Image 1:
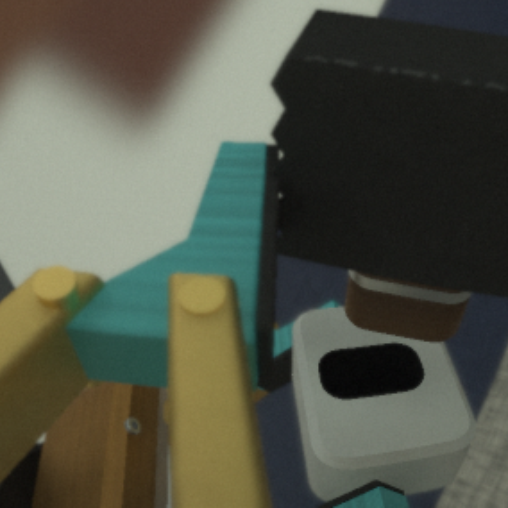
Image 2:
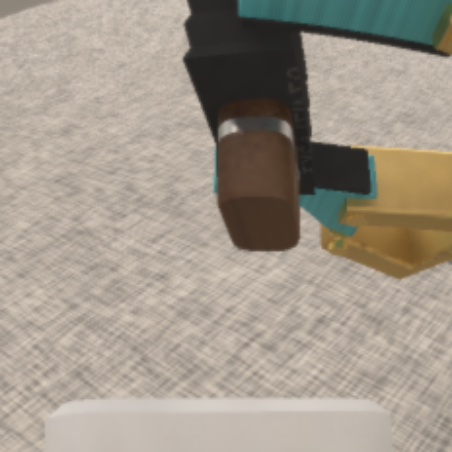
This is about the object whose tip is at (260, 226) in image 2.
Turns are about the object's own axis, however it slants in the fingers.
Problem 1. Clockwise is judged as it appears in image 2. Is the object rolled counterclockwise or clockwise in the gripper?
Counterclockwise
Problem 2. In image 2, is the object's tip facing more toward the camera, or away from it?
Toward
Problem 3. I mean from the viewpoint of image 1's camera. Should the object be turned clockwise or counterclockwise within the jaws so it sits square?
Counterclockwise
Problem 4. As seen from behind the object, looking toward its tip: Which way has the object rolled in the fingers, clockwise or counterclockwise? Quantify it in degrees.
Clockwise, 16°
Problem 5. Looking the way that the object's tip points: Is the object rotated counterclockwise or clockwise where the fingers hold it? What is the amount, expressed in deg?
Clockwise, 16°
